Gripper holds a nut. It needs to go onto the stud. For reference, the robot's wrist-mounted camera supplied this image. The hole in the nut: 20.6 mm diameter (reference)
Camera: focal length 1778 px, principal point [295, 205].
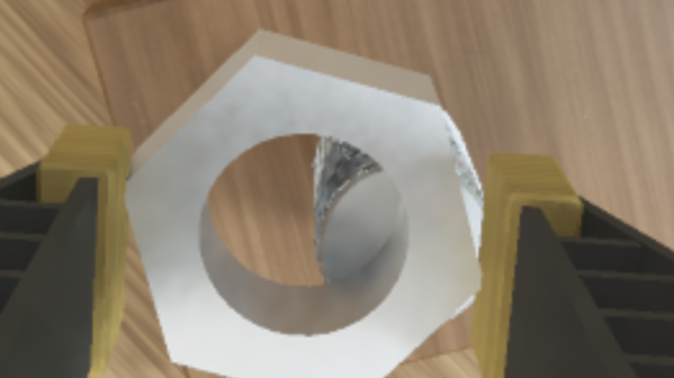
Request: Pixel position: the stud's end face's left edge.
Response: [323, 257]
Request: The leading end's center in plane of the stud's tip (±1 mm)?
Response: Yes
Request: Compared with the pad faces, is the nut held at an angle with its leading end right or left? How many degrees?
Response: 0 deg
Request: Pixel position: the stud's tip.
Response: [406, 248]
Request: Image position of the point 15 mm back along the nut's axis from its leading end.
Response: [303, 231]
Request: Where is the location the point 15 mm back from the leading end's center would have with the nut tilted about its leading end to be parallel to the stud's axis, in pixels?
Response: [303, 231]
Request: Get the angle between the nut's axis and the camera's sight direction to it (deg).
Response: 14 deg
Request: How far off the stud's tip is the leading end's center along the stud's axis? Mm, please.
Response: 0.2 mm
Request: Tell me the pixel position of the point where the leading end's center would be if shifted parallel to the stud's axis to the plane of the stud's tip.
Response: [303, 193]
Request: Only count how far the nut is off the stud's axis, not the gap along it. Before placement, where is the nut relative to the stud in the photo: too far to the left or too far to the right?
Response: It's too far to the left.
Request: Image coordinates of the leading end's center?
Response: [303, 194]
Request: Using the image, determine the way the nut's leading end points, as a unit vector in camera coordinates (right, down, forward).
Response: [0.00, -0.25, 0.97]
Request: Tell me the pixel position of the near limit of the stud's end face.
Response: [398, 167]
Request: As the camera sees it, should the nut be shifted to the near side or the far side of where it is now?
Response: the far side
